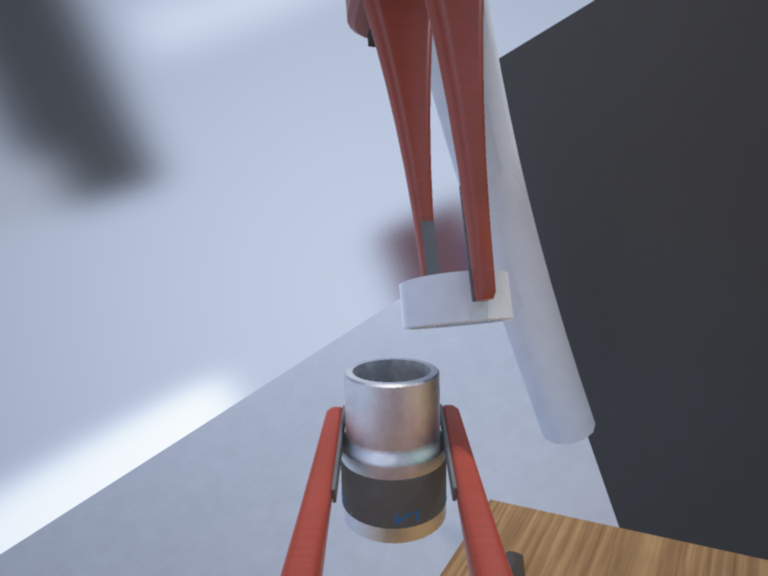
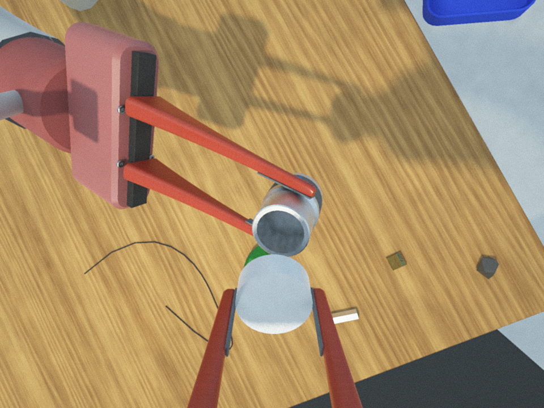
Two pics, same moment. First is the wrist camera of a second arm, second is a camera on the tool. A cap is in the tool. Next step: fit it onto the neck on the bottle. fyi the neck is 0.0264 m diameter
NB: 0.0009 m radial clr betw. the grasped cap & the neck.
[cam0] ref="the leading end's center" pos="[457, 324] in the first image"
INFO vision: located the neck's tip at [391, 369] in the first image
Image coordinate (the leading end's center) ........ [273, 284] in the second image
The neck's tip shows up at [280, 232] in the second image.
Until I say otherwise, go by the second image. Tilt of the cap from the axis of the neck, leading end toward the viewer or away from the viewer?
away
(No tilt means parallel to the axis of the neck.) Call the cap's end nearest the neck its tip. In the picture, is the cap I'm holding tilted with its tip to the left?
Yes
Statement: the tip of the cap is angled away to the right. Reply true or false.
false
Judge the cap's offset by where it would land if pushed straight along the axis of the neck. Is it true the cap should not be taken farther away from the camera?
Yes
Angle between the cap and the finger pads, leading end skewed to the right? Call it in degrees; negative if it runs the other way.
0
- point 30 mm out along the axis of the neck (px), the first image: [389, 261]
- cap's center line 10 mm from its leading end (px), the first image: [453, 289]
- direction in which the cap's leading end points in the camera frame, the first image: [0.09, 0.99, -0.13]
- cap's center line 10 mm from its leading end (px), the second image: [273, 299]
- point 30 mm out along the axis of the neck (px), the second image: [261, 272]
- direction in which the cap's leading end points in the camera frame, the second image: [0.00, -0.40, 0.92]
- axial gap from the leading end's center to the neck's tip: 11.4 mm
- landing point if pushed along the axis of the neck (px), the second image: [279, 269]
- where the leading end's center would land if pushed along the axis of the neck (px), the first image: [457, 363]
